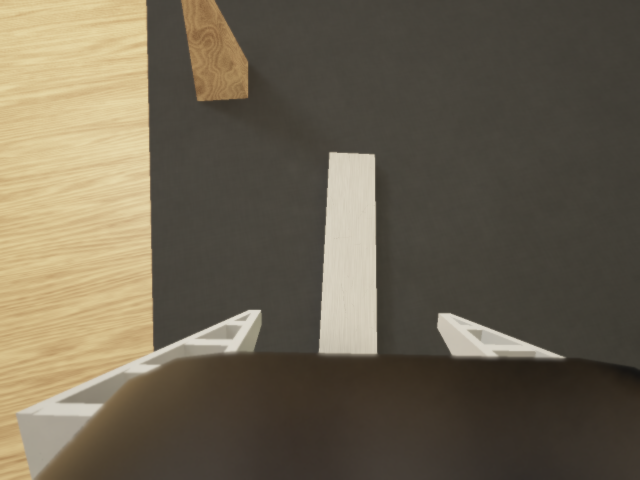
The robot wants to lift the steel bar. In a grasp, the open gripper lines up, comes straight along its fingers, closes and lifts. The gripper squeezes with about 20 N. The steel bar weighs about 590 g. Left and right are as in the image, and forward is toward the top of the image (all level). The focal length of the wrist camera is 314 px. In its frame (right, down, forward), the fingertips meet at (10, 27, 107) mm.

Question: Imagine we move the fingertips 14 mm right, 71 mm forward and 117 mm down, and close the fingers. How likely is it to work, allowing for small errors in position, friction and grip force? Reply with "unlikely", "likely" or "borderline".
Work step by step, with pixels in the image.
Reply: Open fingertips: (312, 244) and (390, 246)
Their height above the table: 6 mm
Way in: clear.
The fingers overlap it by 9 mm from their tips.
Width at the pads: 38 mm
Once gripped, the pads press on it head-on.
Weight: about 590 g
Center of mass: (349, 246)
The pads can hold that.
Answer: likely

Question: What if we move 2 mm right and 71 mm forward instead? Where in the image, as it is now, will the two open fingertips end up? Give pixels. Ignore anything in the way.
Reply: (277, 146) and (419, 148)

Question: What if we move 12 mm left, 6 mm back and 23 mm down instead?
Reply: (239, 341) and (389, 344)
